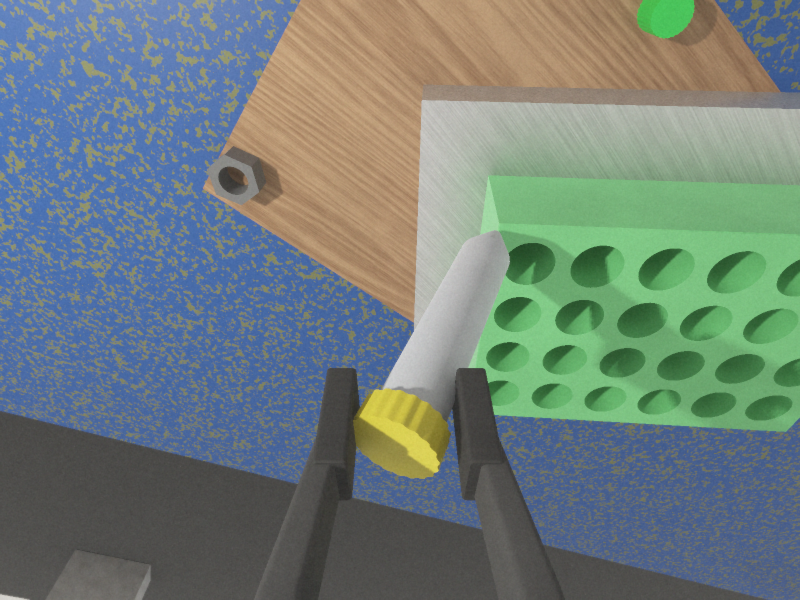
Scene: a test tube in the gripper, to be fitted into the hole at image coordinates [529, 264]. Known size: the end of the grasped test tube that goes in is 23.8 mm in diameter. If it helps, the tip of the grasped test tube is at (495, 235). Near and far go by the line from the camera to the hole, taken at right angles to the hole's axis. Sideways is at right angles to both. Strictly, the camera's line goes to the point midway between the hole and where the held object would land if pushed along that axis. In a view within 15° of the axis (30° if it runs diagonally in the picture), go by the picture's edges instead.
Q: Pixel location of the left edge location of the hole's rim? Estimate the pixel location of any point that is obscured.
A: (503, 270)
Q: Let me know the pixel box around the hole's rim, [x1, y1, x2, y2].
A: [503, 242, 555, 284]
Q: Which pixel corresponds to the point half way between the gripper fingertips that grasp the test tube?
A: (406, 388)
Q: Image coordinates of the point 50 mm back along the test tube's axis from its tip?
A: (467, 293)
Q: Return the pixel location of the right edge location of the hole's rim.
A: (555, 258)
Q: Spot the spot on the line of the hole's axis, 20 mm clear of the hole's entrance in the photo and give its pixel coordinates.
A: (535, 286)
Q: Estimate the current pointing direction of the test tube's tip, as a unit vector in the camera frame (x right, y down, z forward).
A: [0.39, -0.60, 0.70]
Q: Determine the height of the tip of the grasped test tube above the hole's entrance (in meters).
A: 0.005 m
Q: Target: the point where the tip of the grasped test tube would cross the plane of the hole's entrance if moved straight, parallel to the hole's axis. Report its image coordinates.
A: (494, 230)
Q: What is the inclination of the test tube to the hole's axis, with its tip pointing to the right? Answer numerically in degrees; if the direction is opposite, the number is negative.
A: 19
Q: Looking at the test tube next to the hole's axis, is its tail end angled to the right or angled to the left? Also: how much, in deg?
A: Left, 19 degrees
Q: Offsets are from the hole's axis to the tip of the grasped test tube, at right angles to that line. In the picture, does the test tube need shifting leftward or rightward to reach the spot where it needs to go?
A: It needs shifting rightward.
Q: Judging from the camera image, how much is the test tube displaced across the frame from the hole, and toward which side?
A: 13 mm toward the left
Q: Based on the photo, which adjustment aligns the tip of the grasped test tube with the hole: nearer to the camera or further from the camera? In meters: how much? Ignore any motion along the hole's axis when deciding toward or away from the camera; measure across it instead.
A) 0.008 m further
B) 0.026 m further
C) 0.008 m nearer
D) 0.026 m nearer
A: B
